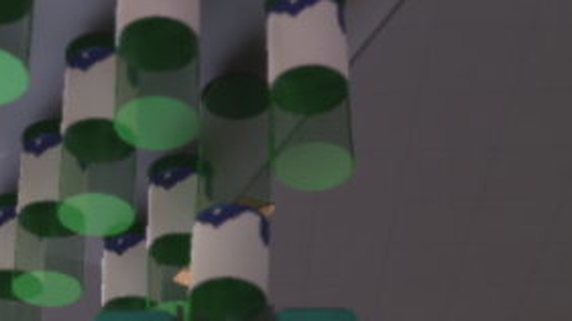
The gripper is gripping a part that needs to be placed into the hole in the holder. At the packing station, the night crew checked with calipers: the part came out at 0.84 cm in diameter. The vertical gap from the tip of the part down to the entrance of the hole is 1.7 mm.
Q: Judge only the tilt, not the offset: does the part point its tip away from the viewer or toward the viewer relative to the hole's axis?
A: Away
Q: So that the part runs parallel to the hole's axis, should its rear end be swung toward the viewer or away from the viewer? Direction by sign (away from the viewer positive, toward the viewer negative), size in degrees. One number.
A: 6
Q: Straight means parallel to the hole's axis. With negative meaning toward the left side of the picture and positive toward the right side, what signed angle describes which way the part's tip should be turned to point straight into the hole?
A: -3°
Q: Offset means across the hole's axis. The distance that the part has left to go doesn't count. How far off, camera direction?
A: 2.0 mm too close to the camera.
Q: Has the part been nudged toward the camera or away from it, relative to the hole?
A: Toward it
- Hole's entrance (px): (237, 96)
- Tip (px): (238, 97)
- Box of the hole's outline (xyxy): [200, 72, 273, 119]
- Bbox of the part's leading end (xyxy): [207, 74, 269, 119]
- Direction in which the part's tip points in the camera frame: [0.05, -0.84, 0.53]
